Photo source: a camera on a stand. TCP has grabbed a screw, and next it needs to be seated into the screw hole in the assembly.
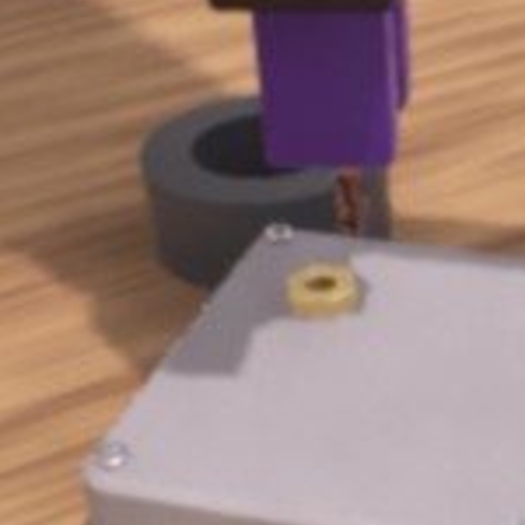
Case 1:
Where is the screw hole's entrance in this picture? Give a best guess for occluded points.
(320, 282)
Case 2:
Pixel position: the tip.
(352, 226)
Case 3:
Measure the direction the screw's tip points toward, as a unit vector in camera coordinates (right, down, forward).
[0.05, 0.83, 0.55]
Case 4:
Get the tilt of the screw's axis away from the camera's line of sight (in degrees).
59°
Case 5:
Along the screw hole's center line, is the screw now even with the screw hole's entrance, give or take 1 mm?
No
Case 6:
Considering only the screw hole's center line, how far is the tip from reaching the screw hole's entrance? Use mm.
11 mm
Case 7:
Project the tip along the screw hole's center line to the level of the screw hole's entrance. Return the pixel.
(355, 279)
